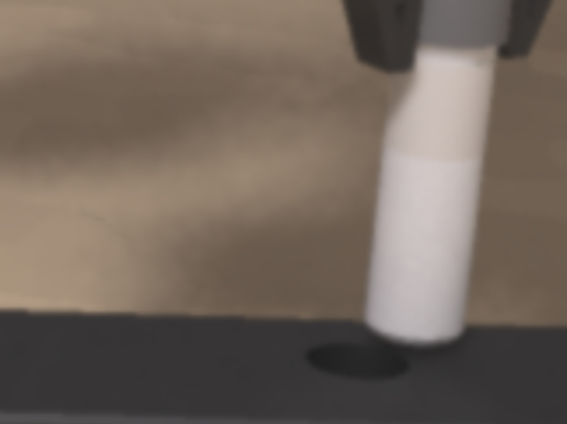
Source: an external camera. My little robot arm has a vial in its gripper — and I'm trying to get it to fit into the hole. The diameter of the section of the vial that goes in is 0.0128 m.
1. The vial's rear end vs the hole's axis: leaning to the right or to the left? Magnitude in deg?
0.0°

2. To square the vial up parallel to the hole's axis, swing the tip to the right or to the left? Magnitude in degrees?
0.0°

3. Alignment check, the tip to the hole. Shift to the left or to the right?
Left

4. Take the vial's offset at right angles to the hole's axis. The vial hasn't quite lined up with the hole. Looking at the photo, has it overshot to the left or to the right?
It has overshot to the right.

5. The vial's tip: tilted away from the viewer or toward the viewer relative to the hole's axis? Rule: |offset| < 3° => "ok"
ok

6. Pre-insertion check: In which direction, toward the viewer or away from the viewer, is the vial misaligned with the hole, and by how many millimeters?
Away from the viewer, 9 mm

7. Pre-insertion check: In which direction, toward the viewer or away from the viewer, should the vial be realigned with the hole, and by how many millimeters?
Toward the viewer, 9 mm
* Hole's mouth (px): [357, 361]
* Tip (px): [413, 329]
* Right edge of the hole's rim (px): [409, 367]
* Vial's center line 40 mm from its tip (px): [447, 30]
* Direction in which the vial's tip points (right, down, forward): [-0.07, 0.95, 0.31]
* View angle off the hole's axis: 70.5°
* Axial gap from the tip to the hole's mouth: 2 mm
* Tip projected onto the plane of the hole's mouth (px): [411, 343]
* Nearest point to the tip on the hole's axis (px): [359, 346]
